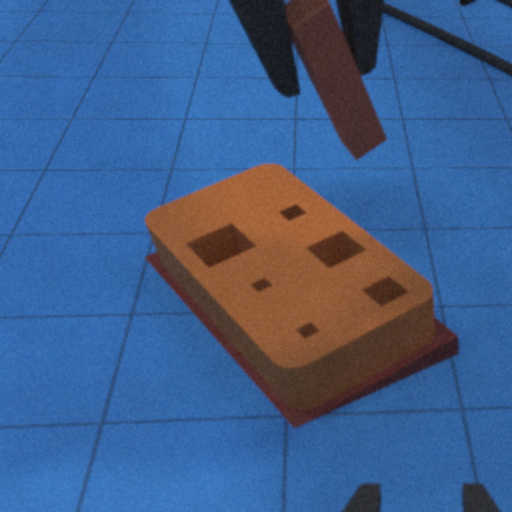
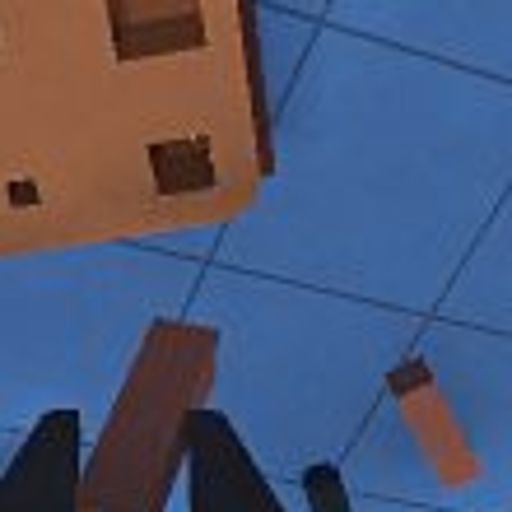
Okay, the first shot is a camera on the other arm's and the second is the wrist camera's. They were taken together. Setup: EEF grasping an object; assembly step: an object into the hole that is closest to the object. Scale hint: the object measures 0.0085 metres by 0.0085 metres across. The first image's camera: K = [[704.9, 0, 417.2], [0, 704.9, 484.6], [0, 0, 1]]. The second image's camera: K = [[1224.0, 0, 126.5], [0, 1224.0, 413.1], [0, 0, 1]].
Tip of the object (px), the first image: [364, 141]
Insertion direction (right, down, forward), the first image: [0.06, 0.60, 0.80]

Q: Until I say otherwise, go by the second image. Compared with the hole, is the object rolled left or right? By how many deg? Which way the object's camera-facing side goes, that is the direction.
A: 10° right
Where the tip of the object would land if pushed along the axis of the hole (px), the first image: [383, 293]

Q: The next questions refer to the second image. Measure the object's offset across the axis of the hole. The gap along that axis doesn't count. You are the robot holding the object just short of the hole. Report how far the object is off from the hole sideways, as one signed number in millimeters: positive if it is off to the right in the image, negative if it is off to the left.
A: -1.2 mm
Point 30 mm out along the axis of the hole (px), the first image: [373, 190]
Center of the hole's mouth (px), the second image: [182, 166]
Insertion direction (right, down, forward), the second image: [0.00, -0.67, 0.74]

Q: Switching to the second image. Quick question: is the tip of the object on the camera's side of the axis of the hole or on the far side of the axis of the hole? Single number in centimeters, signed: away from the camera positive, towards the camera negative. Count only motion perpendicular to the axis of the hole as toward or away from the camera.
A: +0.08

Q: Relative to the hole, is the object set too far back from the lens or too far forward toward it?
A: Too far back from the lens, 0.8 mm.
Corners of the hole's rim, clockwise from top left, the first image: [361, 289], [389, 275], [408, 291], [381, 305]
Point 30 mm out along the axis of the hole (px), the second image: [190, 280]
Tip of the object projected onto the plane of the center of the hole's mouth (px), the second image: [175, 172]
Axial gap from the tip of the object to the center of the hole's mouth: 4.29 cm
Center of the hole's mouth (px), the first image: [385, 290]
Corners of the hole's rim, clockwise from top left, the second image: [147, 145], [208, 135], [217, 187], [157, 197]
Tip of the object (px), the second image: [186, 345]

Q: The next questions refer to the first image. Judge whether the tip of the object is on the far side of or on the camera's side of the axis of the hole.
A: Camera's side

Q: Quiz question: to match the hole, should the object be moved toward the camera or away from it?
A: Away from it
